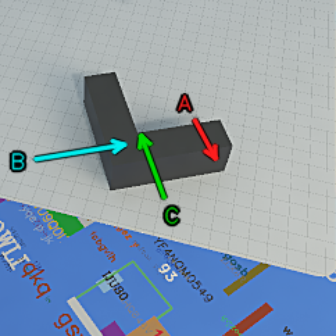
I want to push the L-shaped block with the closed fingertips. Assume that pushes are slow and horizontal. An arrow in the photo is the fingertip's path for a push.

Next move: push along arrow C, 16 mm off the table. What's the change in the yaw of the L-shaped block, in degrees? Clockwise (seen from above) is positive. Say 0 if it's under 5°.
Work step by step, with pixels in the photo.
The push goes from (164, 197) to (141, 135).
In the photo, it goes mostly up.
The center of mass is at (140, 138).
The push's line passes through the center of mass.
Pushing up, through the center of mass, slides it with almost no turn.
Answer: 0
